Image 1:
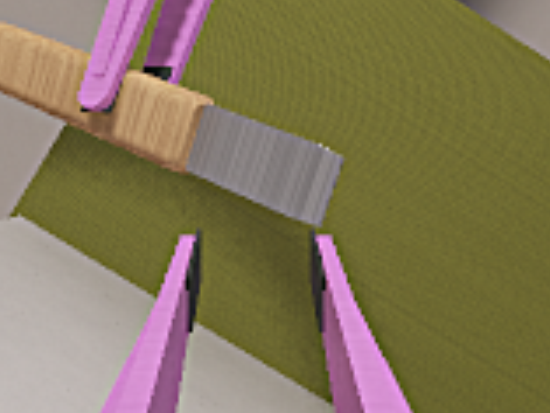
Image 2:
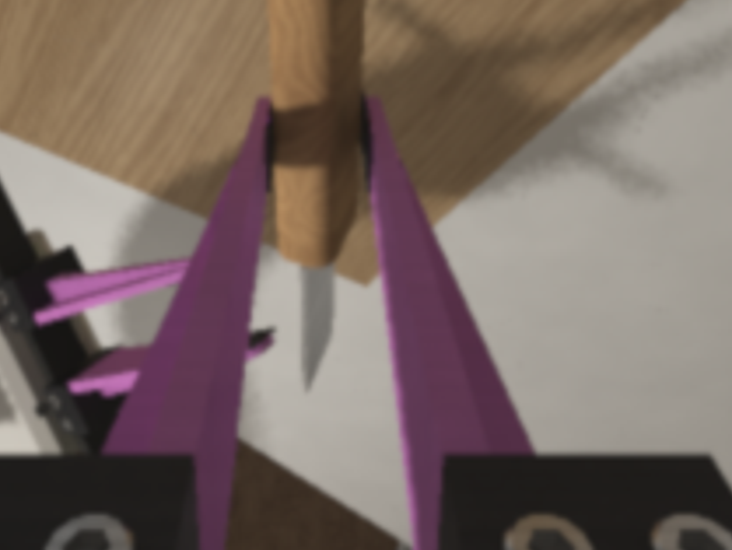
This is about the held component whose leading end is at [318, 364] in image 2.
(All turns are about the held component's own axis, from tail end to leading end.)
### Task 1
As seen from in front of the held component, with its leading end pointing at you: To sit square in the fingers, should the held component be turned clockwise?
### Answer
yes
